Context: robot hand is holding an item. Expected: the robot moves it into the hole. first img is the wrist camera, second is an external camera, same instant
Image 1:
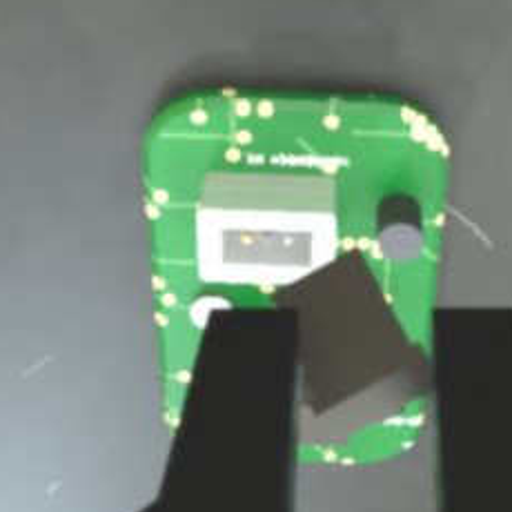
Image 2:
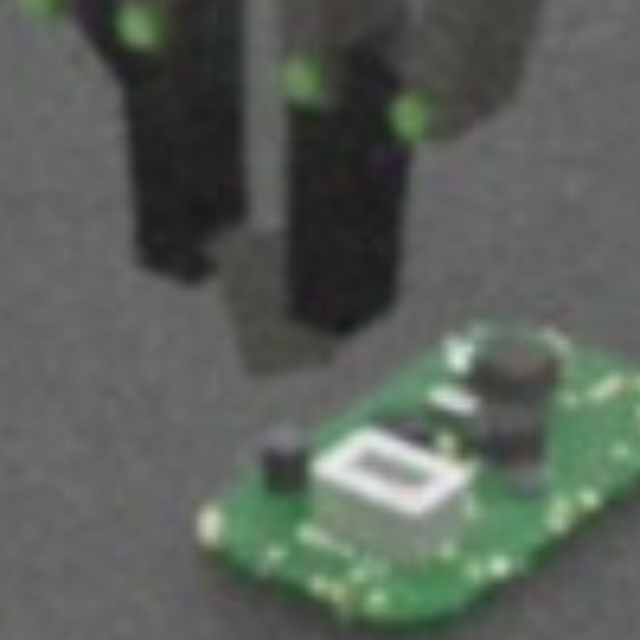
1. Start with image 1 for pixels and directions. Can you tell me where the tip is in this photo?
(320, 281)
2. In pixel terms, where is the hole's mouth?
(266, 248)
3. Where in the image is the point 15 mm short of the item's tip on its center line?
(372, 384)
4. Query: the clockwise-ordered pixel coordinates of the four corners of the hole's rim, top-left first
(219, 227), (313, 230), (312, 268), (220, 265)
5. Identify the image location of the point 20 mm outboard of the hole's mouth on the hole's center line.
(254, 363)
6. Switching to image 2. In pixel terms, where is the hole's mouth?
(391, 470)
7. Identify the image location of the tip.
(294, 365)
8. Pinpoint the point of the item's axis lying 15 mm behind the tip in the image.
(261, 244)
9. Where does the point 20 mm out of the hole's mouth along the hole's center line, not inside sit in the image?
(388, 327)
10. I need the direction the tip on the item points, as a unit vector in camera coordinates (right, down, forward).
[0.26, 0.92, 0.30]
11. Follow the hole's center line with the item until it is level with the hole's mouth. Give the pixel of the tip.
(298, 485)
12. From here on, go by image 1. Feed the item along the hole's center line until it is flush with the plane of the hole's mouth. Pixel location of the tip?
(324, 188)
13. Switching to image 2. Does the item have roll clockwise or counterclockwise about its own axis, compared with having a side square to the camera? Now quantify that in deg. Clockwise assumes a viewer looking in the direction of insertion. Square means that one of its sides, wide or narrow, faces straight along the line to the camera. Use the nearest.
Hard to tell from this view: somewhere between 34.0° clockwise and 2.0° clockwise. I'd look again from closer, or from another side.
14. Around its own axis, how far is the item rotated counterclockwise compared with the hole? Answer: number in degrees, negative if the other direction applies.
23.5
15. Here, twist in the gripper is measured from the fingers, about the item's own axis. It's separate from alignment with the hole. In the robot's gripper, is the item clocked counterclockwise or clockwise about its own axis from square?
Counterclockwise
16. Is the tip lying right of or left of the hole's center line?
Left
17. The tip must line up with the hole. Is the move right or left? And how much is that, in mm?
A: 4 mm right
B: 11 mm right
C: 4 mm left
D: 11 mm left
B
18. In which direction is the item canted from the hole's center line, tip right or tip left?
Right
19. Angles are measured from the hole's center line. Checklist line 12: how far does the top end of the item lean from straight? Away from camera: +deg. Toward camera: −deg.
17.0°
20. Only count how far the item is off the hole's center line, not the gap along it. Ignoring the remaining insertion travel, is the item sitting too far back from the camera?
No.
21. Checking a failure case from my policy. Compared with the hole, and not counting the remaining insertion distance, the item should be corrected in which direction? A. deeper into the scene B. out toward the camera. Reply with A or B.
A
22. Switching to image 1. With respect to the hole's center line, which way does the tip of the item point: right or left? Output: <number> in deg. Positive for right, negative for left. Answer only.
-21.3
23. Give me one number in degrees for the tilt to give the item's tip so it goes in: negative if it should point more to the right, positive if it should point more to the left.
-21.3°
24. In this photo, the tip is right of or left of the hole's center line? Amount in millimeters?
Right, 6 mm
